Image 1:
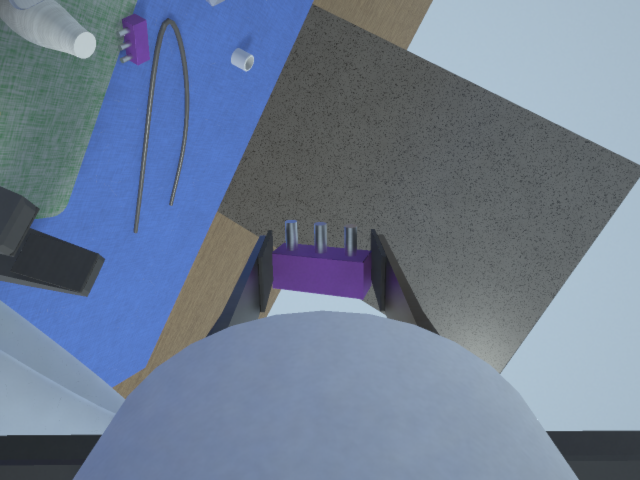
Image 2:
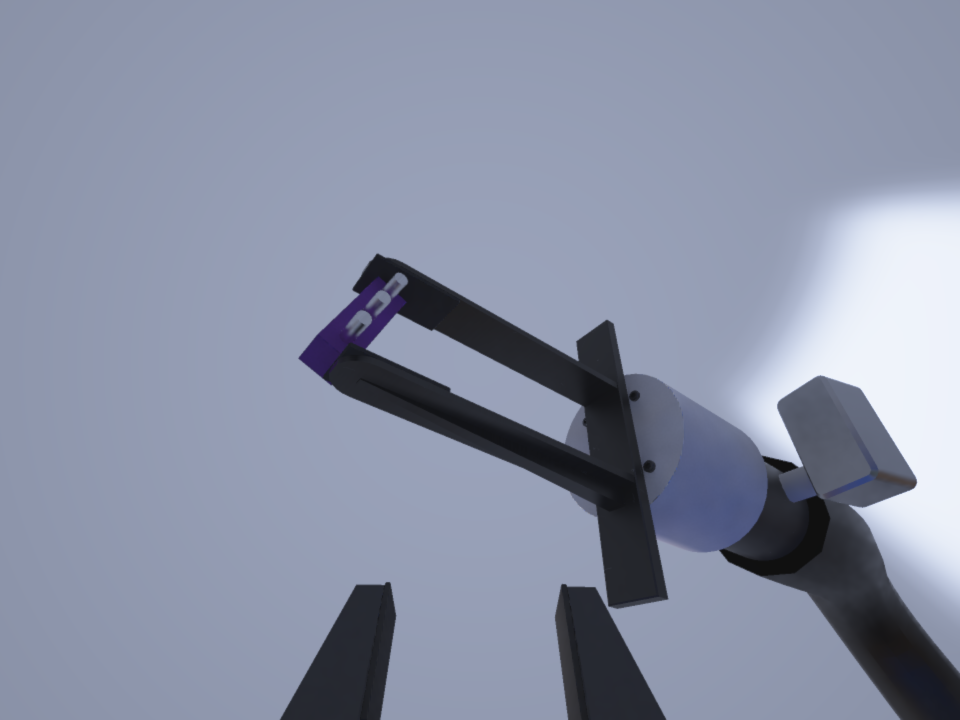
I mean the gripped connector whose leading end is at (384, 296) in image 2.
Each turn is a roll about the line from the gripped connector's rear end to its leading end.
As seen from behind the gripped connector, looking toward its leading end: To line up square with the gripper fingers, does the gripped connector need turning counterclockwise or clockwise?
clockwise

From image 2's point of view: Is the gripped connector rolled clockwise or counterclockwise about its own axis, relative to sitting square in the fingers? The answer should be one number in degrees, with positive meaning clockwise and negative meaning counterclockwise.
19

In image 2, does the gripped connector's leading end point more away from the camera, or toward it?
toward

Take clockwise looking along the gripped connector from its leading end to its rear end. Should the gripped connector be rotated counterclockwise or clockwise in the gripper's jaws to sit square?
counterclockwise
